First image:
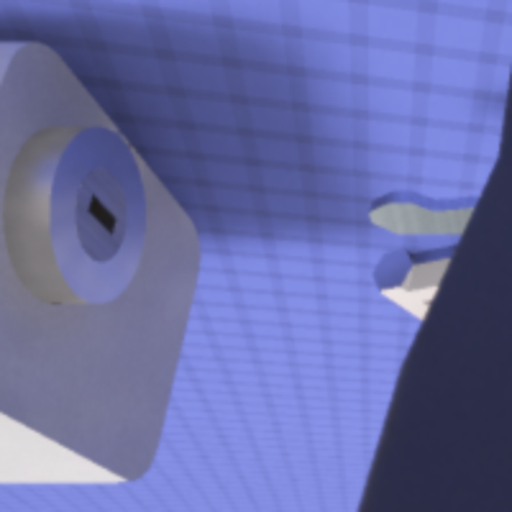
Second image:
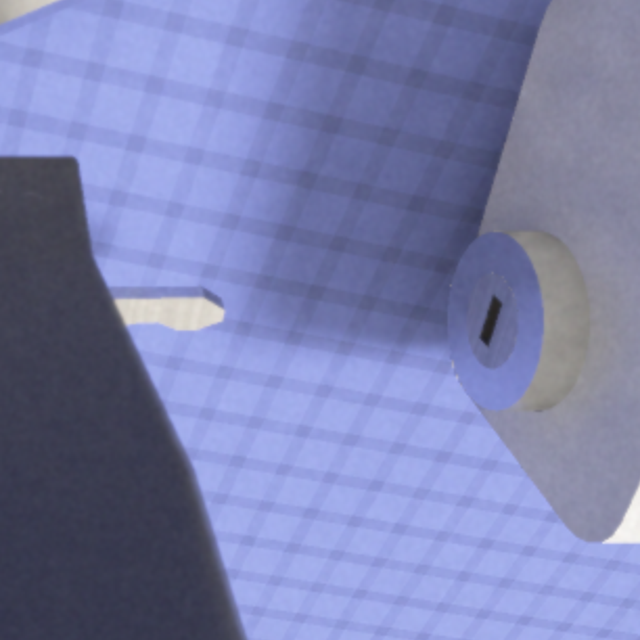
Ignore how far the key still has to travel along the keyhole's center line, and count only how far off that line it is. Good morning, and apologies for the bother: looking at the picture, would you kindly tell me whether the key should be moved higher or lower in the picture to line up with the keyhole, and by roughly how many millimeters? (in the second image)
Lower, by 1.6 mm
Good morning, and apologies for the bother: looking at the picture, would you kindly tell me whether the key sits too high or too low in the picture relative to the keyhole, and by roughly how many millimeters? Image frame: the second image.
Too high, by 1.6 mm
